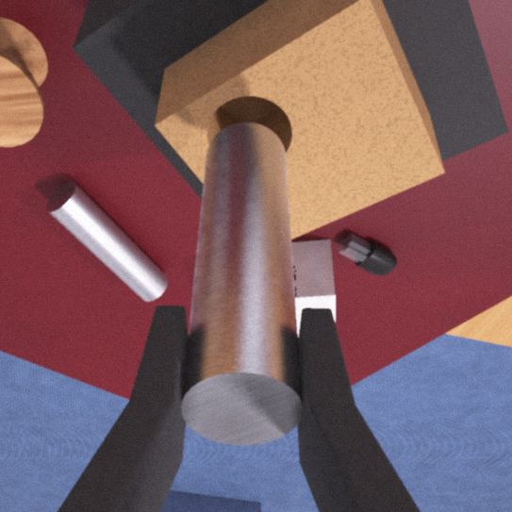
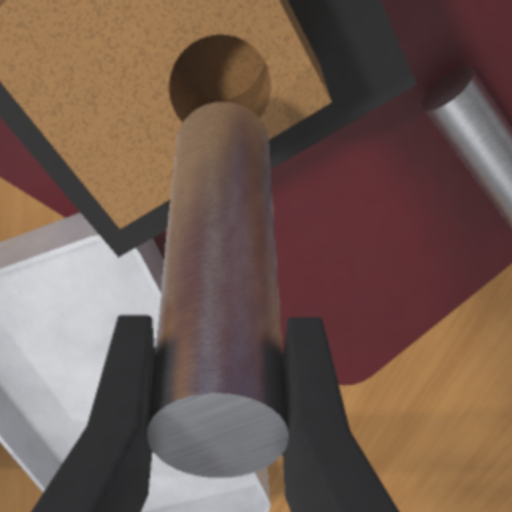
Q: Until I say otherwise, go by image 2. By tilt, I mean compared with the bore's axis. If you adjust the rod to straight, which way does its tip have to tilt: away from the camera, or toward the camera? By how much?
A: Away from the camera, 7 degrees

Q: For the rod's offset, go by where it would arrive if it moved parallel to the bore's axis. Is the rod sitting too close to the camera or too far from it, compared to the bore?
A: Too far

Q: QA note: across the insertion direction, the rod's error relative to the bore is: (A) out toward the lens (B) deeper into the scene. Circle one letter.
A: B

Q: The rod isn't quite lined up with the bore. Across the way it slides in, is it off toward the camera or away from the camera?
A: away
